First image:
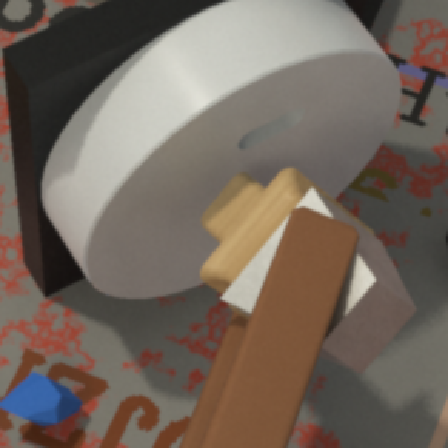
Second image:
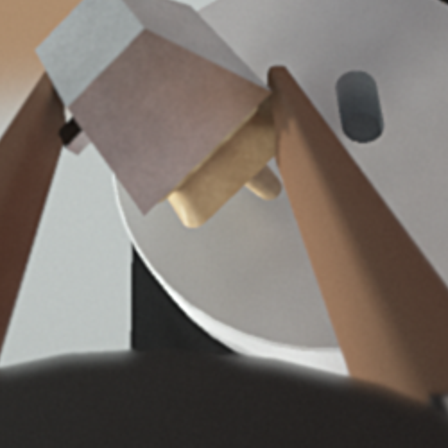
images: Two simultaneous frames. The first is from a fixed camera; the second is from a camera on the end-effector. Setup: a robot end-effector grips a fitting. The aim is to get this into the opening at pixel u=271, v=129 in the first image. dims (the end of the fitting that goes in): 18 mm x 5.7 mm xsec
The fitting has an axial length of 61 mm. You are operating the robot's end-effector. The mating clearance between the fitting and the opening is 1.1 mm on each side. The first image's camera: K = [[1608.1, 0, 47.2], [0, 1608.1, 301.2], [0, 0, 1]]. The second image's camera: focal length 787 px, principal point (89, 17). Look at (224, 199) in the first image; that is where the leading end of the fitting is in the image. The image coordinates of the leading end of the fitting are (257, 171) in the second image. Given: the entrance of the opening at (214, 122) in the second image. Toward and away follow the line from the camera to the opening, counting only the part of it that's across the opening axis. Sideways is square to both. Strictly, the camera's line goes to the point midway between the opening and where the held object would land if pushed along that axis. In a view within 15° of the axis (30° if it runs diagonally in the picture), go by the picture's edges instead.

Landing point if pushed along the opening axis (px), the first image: (210, 179)
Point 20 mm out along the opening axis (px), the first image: (314, 187)
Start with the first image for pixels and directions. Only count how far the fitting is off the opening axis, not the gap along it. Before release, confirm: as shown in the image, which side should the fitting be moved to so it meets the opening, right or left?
Right
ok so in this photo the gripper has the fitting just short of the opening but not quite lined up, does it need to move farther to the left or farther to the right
farther to the right
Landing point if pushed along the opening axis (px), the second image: (262, 184)
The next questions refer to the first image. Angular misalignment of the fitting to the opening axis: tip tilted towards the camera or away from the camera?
Away
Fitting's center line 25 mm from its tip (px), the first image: (279, 248)
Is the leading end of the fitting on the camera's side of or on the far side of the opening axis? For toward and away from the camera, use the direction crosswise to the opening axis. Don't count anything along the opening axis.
Far side
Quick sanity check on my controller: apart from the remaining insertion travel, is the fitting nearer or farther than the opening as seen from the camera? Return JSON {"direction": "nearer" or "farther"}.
{"direction": "farther"}
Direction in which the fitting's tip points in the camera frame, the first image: [-0.47, -0.53, 0.70]
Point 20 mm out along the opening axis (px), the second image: (197, 83)
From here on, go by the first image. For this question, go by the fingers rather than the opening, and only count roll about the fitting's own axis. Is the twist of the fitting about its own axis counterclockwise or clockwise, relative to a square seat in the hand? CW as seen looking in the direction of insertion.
Counterclockwise
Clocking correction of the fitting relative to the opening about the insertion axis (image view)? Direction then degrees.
CW 31.5 deg
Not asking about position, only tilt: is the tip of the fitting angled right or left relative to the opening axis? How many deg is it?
10.4° left
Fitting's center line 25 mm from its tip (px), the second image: (196, 124)
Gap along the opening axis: 6.9 mm
